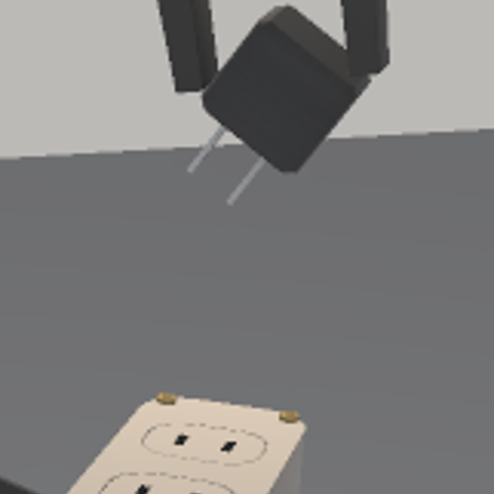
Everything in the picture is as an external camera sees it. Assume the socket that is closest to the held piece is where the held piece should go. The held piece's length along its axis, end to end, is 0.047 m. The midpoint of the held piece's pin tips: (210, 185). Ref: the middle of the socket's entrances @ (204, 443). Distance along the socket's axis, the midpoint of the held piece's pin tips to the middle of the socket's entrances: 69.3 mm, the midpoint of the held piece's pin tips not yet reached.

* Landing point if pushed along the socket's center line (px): (191, 444)
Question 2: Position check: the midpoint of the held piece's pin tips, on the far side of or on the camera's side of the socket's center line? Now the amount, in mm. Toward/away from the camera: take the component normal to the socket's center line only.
Hard to tell from this view: probably between 5.0 mm to the camera's side and 5.0 mm to the far side. I'd look again from closer, or from another side.
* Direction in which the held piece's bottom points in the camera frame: [-0.59, 0.73, 0.34]
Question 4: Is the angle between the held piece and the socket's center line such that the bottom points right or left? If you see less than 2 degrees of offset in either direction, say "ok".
Left
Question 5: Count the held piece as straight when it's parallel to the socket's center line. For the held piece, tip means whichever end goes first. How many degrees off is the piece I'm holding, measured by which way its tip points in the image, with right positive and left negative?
-31°
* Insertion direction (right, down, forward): [-0.08, 0.97, 0.25]
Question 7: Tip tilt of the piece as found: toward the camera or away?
As found, the tip is tilted 11° away from the camera.
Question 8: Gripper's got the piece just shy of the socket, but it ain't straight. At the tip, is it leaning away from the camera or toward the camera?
Away
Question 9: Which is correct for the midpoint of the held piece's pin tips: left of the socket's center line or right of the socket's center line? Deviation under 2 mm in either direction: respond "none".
Left
